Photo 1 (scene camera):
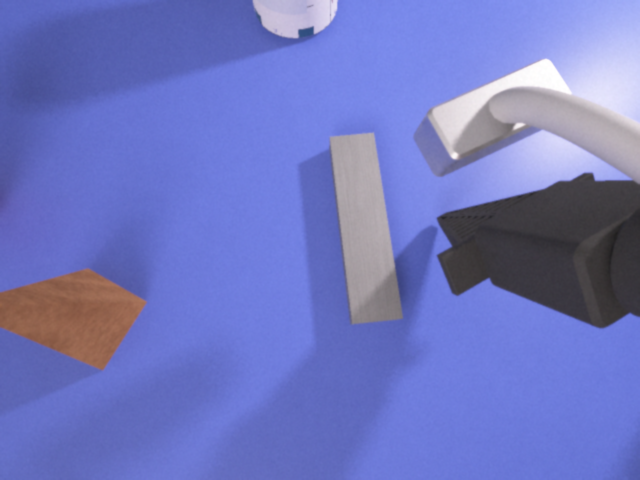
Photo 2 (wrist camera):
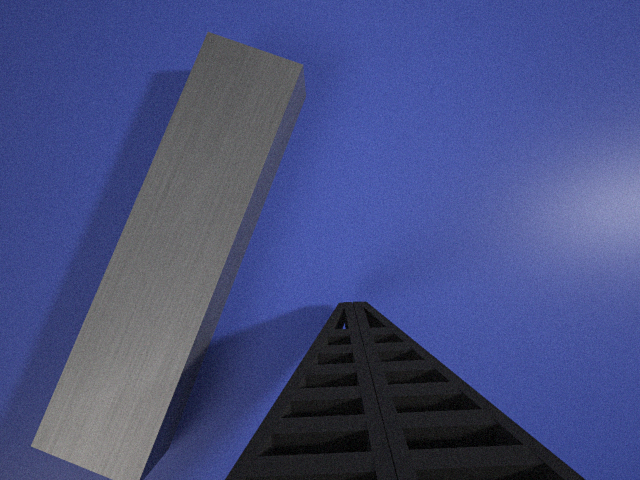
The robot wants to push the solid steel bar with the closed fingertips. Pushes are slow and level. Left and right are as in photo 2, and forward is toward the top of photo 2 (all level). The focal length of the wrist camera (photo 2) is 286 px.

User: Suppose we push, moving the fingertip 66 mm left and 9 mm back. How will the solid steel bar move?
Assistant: It slides, and turns clockwise by about 20° (seen from above).
